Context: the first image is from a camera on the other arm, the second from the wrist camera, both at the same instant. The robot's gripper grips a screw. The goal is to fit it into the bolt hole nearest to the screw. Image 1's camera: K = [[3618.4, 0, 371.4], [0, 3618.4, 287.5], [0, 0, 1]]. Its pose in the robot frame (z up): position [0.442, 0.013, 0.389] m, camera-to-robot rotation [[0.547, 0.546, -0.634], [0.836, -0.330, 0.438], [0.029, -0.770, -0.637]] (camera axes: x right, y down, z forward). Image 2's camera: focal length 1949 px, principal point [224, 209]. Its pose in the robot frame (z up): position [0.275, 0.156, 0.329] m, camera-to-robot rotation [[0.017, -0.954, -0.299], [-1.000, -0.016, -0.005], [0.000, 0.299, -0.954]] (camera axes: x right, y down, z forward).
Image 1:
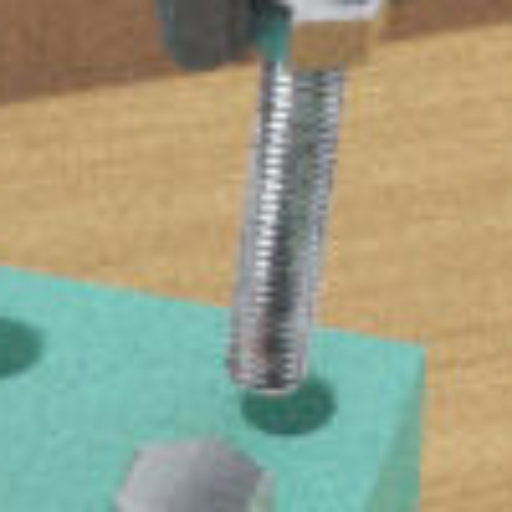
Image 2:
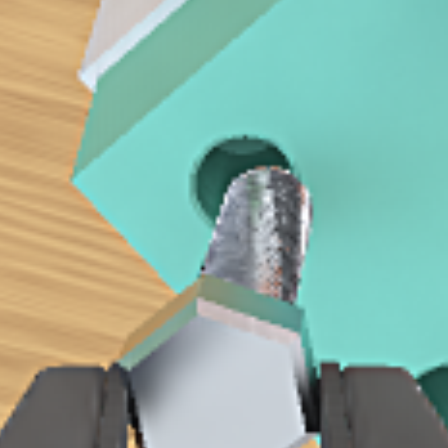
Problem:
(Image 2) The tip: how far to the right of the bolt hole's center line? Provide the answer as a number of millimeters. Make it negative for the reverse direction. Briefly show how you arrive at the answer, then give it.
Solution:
Tip at [269, 207], bolt hole at [245, 186]
Gap along the axis ≈ 4.1 mm
Pushed straight in, it lands at [268, 194]
Its miss has a component of 22.7 px right
Scale that way ≈ 11.11 px/mm
Offset = 22.7 / 11.11 = 2.0 mm
Answer: 2.0
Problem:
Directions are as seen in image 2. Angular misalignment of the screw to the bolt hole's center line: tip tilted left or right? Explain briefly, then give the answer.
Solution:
Tip at [269, 207]
30 mm back along its center line: [236, 327]
If it were straight, that would be at [278, 329]
The difference has a component of 41.2 px left
At about 13.63 px/mm, that's 41.2 / 13.63 = 3.0 mm
Its back end leans asin(3.0 / 30) = 6° that way, so its tip points right
Answer: Right
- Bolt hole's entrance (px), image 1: [287, 400]
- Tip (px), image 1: [265, 371]
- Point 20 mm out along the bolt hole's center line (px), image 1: [290, 236]
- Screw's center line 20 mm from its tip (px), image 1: [286, 198]
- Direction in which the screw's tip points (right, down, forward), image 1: [-0.11, 0.80, 0.59]
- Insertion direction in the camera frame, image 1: [-0.03, 0.77, 0.64]
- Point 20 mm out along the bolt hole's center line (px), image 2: [247, 258]
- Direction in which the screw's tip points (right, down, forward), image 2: [0.10, -0.29, 0.95]
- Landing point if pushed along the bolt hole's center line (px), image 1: [265, 404]
